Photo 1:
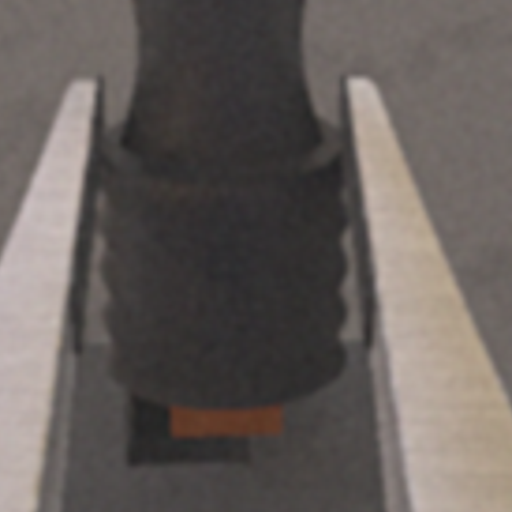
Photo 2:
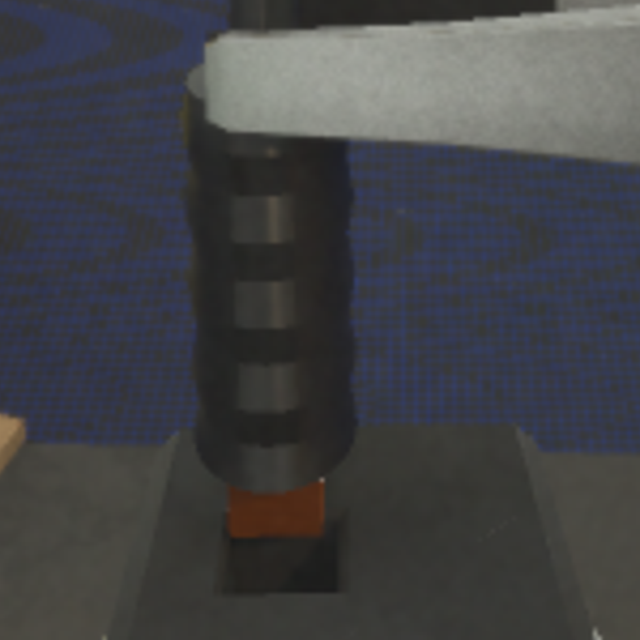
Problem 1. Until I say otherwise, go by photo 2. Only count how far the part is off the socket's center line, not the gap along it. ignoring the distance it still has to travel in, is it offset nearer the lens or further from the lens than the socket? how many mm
further from the lens, 4 mm

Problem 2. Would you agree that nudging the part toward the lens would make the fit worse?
No
